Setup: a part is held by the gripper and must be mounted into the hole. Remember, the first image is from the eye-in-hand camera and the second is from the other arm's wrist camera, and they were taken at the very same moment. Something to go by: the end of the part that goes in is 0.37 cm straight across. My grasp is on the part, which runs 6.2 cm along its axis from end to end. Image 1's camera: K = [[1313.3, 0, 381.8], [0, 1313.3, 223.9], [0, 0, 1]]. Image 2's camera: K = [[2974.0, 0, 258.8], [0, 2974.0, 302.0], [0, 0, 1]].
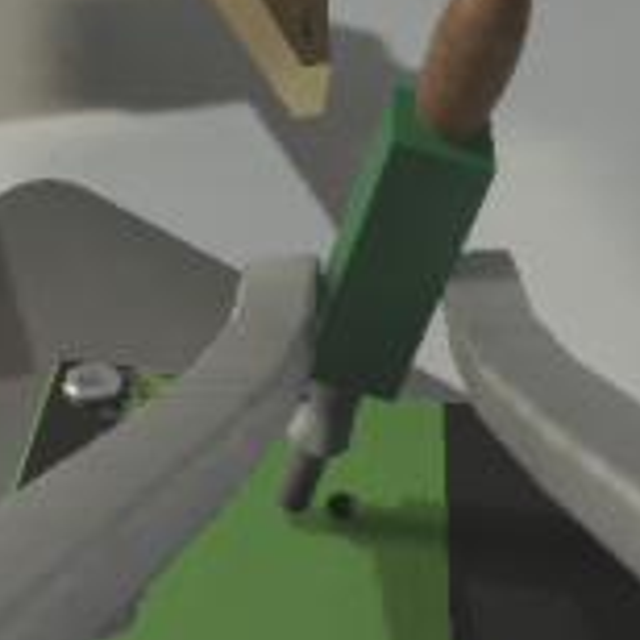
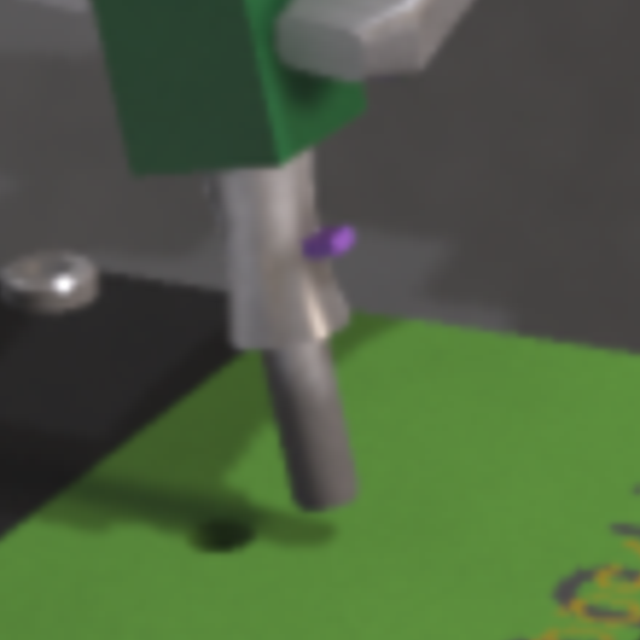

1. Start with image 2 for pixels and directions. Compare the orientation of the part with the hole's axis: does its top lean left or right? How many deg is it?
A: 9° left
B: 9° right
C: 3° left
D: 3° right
A
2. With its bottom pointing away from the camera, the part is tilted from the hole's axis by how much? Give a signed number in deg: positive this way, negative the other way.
-5
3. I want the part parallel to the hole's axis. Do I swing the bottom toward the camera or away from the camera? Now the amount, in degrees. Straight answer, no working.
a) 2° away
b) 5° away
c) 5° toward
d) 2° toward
b
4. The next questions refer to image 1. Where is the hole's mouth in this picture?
x=343, y=506
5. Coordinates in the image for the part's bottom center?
x=292, y=500
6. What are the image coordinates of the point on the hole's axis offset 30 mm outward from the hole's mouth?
x=380, y=283
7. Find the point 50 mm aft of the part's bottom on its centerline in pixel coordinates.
x=453, y=101
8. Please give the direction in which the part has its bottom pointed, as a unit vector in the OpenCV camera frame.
[-0.31, 0.79, 0.54]
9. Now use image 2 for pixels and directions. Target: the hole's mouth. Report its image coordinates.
x=220, y=536
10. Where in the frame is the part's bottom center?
x=326, y=498
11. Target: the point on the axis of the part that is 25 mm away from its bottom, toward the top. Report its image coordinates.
x=233, y=62
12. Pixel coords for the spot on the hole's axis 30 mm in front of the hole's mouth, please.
x=190, y=18
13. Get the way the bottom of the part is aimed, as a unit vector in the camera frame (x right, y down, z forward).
[0.20, 0.94, 0.28]
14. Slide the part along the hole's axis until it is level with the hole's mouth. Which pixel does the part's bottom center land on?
x=328, y=537
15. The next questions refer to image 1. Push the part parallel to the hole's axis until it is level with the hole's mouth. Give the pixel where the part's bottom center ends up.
x=290, y=516
